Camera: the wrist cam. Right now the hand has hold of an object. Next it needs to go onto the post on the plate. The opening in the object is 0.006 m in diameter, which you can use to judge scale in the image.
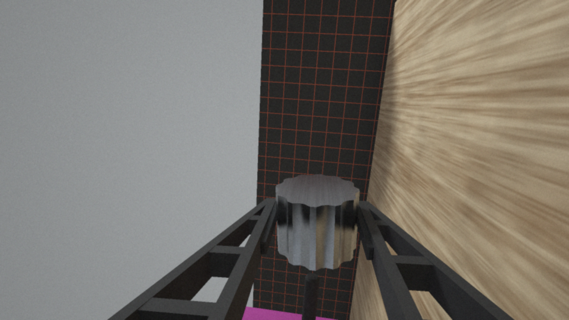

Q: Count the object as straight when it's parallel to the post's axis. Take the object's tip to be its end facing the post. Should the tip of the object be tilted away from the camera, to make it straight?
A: No
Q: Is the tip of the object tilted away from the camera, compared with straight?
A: Yes
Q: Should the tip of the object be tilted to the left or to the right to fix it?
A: The tip should be tilted to the left.
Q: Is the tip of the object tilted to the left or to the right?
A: The tip is tilted to the right.
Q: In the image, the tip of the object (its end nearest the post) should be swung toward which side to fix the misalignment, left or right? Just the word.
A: left
